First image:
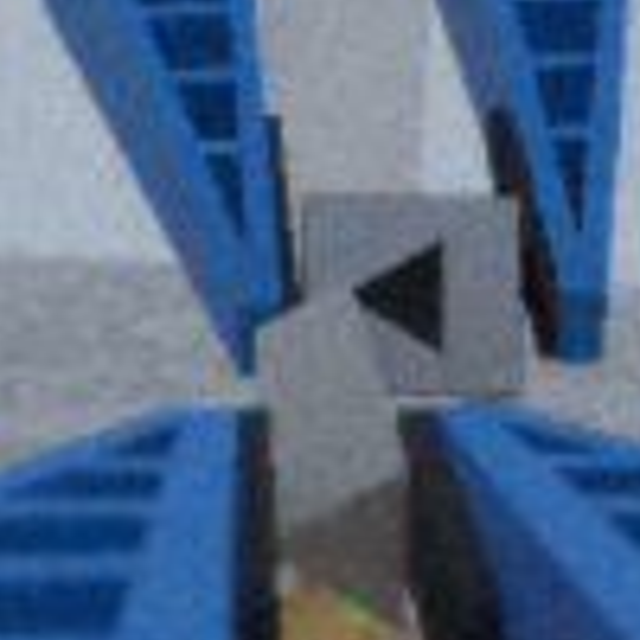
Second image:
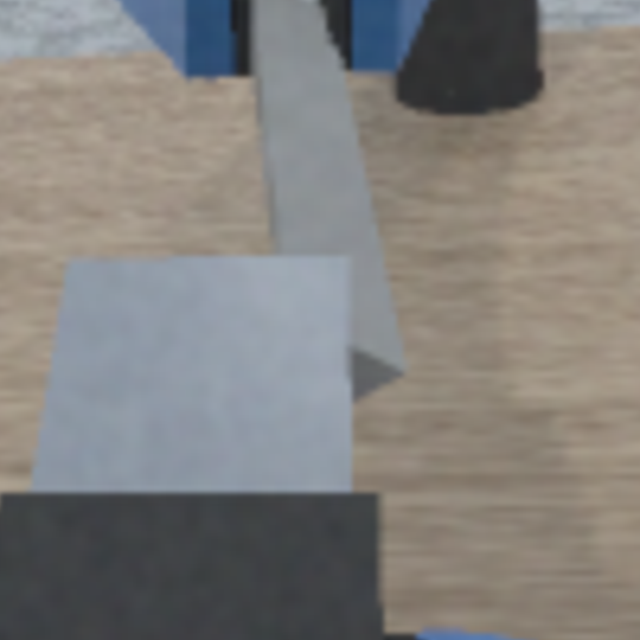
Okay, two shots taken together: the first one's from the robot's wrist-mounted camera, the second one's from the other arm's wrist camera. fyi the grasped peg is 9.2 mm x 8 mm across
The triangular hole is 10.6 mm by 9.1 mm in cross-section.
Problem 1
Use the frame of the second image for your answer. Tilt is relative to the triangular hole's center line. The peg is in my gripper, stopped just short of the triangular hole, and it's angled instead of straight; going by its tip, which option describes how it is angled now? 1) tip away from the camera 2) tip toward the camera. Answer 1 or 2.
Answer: 2

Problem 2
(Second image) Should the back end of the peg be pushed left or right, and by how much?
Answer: Right, 3°

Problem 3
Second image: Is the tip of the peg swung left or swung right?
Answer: It's swung right.

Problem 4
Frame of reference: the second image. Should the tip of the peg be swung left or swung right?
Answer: It should be swung left.

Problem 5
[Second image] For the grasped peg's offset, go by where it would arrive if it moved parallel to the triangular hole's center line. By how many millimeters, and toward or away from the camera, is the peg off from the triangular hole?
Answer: 3 mm away from the camera.

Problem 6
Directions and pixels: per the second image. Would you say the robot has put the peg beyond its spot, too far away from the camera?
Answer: Yes

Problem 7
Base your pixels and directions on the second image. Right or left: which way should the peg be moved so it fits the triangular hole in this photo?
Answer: left

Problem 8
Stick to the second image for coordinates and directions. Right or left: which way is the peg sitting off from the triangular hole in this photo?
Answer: right
